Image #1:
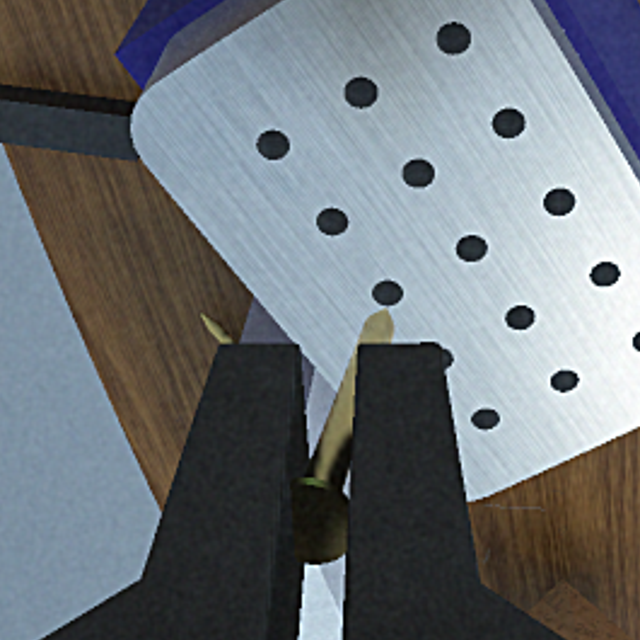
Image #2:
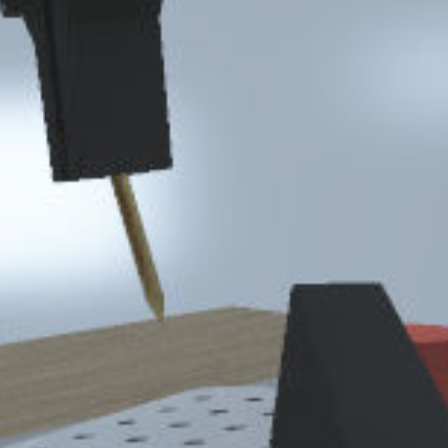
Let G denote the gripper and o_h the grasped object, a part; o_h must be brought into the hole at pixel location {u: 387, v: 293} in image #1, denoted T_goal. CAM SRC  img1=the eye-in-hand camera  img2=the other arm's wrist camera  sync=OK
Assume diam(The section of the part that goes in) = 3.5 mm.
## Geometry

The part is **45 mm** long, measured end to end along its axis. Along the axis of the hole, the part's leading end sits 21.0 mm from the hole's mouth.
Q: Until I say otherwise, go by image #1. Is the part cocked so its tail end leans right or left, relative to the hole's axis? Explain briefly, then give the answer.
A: Tip at (385,310)
30 mm back along its center line: (340,435)
If it were straight, that would be at (381,494)
The difference has a component of 41.2 px left
At about 10.89 px/mm, that's 41.2 / 10.89 = 3.8 mm
Its tail end leans asin(3.8 / 30) = 7° that way, so its tip points right
Final answer: Left
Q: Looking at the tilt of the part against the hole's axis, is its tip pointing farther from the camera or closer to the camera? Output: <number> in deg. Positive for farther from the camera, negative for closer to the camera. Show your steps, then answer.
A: Tip at (385,310)
30 mm back along its center line: (340,435)
If it were straight, that would be at (381,494)
The difference has a component of 51.2 px closer to the camera
At about 7.96 px/mm, that's 51.2 / 7.96 = 6.4 mm
Its tail end leans asin(6.4 / 30) = 12° that way, so its tip points farther from the camera
Final answer: 12
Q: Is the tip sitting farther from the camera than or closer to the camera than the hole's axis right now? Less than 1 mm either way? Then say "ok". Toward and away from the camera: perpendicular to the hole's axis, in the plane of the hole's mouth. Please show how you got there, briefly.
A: Image #1: tip at (385,310), hole at (387,293)
Image #2: tip at (162,325), hole at (235,427)
Let g be the gap along the axis, d the offset away from image #1's camera, and s the offset to the right in image #1
s ≈ -0.2 mm
In image #1 it looks 1.9 mm out along the axis: 0.56 g + 0.83 d = 1.9
In image #2 it looks 19.8 mm out along the axis: 0.98 g + 0.06 d + 0.17 s = 19.8
Solving: g = 21.0 mm, d = -11.9 mm
Final answer: Closer
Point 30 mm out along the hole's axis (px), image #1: (383,441)
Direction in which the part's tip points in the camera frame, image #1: [0.10, -0.34, 0.93]
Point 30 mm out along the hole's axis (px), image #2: (217,270)
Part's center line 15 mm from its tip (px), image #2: (140,250)
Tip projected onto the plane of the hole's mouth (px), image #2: (175,437)
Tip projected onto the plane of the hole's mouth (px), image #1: (388,217)
